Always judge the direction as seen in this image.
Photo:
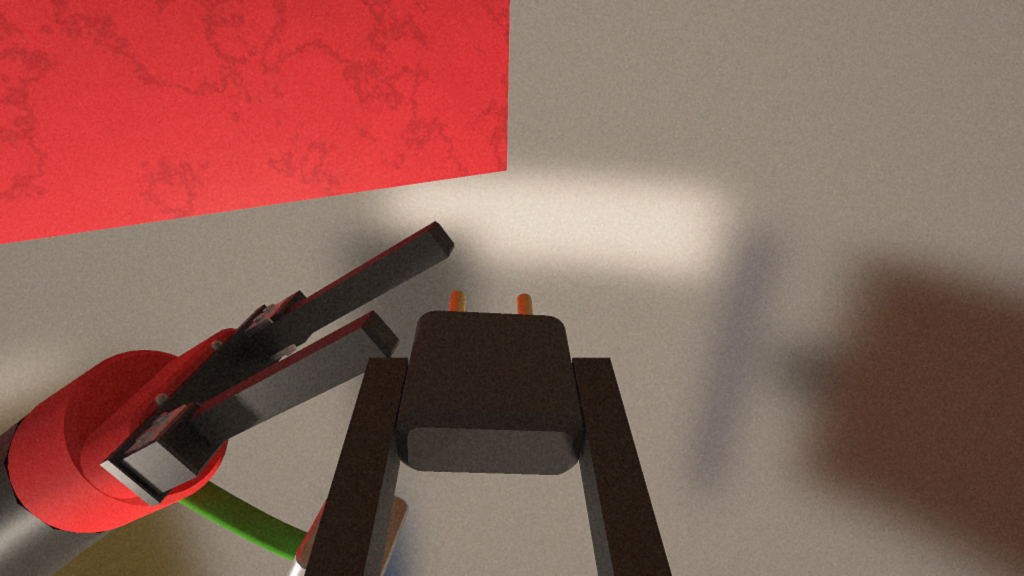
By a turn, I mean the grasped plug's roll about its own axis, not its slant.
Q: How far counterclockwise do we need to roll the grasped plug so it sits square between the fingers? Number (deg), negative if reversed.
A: +3
